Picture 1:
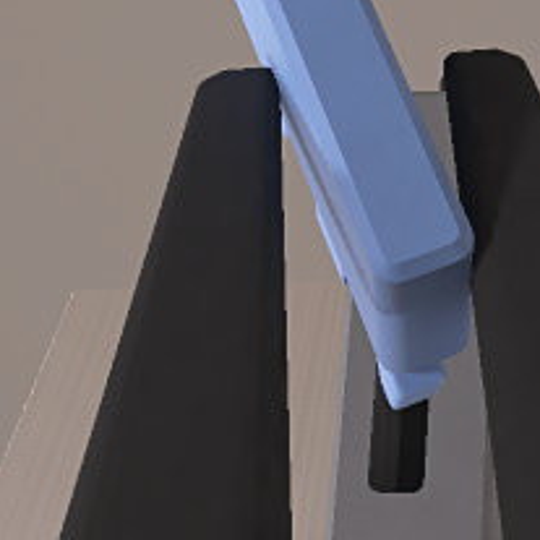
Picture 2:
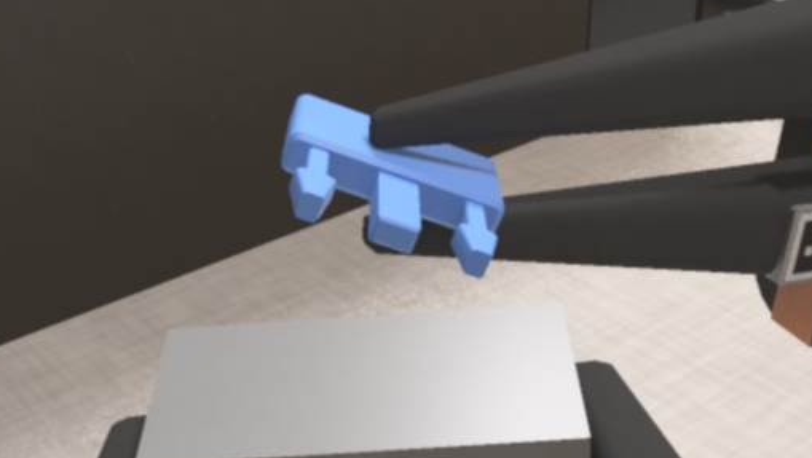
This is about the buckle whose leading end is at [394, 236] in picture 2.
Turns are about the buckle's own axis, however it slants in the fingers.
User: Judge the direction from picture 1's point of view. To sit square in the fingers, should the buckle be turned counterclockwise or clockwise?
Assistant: clockwise

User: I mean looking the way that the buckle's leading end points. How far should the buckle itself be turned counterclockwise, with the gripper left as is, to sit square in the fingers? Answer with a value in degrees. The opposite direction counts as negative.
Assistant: -17
